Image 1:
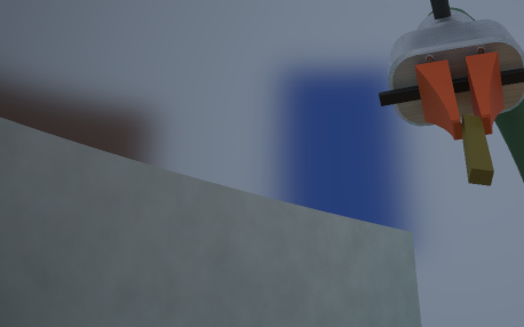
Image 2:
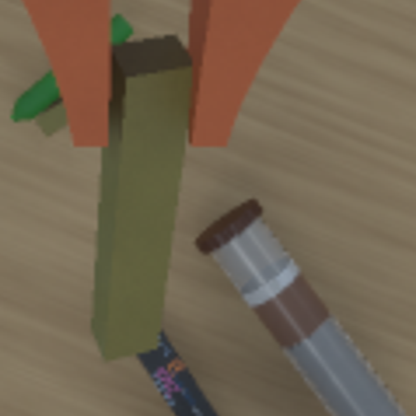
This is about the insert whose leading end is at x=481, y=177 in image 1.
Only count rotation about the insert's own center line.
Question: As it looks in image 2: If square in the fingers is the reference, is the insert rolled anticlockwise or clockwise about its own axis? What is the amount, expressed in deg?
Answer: 18 deg anticlockwise
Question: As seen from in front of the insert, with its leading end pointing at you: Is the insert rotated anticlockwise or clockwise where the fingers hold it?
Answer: Clockwise
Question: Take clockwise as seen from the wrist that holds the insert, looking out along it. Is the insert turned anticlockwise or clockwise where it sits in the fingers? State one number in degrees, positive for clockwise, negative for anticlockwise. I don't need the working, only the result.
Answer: -18
